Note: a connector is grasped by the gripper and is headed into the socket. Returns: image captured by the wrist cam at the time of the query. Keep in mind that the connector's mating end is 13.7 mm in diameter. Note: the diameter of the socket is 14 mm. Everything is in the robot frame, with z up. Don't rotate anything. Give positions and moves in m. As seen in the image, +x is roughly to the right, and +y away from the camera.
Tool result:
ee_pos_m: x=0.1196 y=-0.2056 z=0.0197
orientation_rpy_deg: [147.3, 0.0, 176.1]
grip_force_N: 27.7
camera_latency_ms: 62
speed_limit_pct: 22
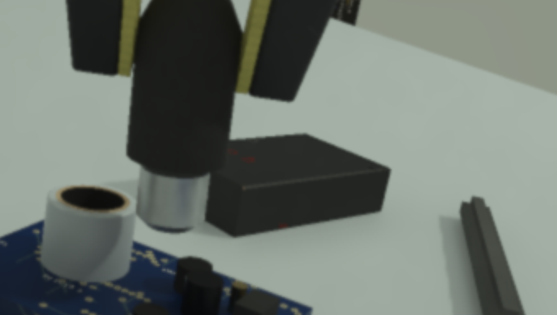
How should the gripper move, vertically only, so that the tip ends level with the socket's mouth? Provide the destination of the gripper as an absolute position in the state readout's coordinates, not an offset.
x=0.1196 y=-0.2056 z=0.0177
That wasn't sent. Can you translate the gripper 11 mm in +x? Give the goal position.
x=0.1306 y=-0.2056 z=0.0197
